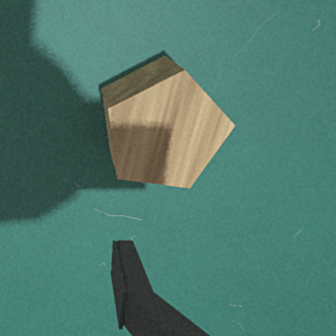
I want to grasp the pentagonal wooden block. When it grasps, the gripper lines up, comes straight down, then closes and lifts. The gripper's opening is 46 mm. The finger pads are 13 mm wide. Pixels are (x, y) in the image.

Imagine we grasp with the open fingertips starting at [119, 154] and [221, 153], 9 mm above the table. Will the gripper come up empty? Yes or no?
Yes
